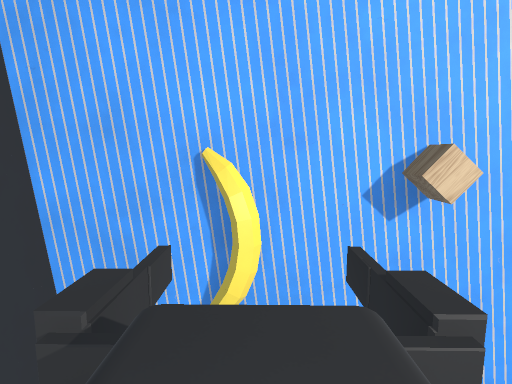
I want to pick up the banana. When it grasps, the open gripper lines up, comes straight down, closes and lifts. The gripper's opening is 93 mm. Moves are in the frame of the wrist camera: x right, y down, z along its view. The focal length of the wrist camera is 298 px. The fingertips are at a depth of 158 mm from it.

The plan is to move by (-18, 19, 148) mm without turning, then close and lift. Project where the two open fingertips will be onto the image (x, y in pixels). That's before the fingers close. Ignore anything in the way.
(195, 247) and (285, 247)

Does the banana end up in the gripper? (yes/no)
yes

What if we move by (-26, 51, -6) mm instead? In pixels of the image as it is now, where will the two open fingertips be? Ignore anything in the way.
(118, 363) and (299, 365)

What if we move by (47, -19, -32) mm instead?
(261, 236) and (480, 237)

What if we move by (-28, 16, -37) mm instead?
(76, 322) and (304, 324)

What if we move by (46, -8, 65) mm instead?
(257, 231) and (382, 232)

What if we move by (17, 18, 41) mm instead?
(214, 274) and (353, 275)

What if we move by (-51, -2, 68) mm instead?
(130, 238) and (252, 239)

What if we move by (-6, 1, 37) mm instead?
(178, 251) and (320, 252)
